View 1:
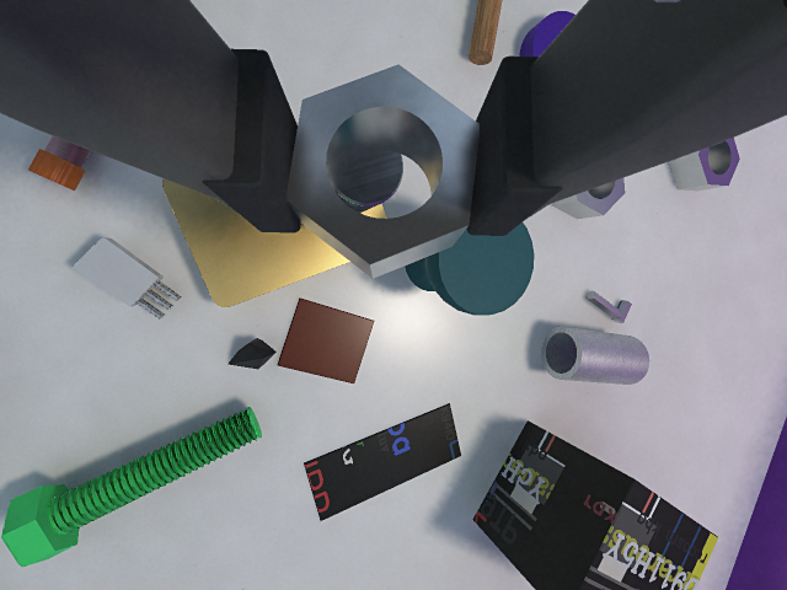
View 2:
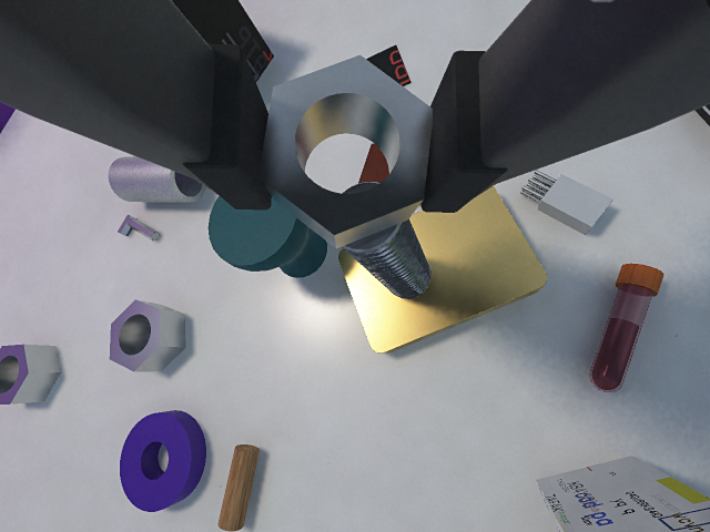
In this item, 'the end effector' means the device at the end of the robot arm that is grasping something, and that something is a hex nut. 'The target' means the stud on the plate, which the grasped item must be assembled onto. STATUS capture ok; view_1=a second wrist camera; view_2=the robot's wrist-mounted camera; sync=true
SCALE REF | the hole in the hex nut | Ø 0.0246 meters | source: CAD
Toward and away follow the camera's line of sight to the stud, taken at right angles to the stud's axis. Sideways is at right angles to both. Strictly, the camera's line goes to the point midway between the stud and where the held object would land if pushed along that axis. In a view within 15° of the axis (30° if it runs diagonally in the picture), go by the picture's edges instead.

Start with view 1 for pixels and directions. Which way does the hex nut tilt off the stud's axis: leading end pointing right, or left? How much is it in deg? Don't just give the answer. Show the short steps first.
Leading end at (384, 195)
20 mm back along its center line: (384, 162)
If it were straight, that would be at (415, 180)
The difference has a component of 28.2 px left
At about 4.38 px/mm, that's 28.2 / 4.38 = 6.4 mm
Its back end leans asin(6.4 / 20) = 19° that way, so its leading end points right
Final answer: 19° right
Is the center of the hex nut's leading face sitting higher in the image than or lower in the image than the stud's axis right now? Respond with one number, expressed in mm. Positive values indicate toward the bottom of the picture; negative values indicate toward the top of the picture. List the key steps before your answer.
Leading end at (384, 195), stud at (365, 163)
Gap along the axis ≈ 8.0 mm
Pushed straight on, it lands at (374, 200)
Its miss has a component of 36.5 px toward the bottom of the picture
Scale that way ≈ 3.65 px/mm
Offset = 36.5 / 3.65 = 10.0 mm
Final answer: +10.0
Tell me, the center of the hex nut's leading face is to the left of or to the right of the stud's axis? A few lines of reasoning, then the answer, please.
Leading end at (384, 195), stud at (365, 163)
Gap along the axis ≈ 8.0 mm
Pushed straight on, it lands at (374, 200)
Its miss has a component of 9.0 px right
Scale that way ≈ 3.44 px/mm
Offset = 9.0 / 3.44 = 2.6 mm
Final answer: Right
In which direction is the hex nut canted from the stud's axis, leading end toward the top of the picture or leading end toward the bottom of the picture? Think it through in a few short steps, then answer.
Leading end at (384, 195)
20 mm back along its center line: (384, 162)
If it were straight, that would be at (415, 180)
The difference has a component of 16.9 px toward the top of the picture
At about 4.79 px/mm, that's 16.9 / 4.79 = 3.5 mm
Its back end leans asin(3.5 / 20) = 10° that way, so its leading end points toward the bottom of the picture
Final answer: Down
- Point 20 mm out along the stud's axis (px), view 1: (390, 142)
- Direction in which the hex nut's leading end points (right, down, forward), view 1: [-0.03, 0.10, 0.99]
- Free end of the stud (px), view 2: (364, 215)
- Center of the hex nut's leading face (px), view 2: (347, 174)
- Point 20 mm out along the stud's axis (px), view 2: (341, 184)
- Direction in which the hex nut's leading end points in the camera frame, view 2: [-0.03, 0.10, 0.99]
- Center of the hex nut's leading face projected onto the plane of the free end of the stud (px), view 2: (355, 186)
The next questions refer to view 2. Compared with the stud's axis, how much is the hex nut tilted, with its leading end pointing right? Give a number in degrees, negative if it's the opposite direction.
-11
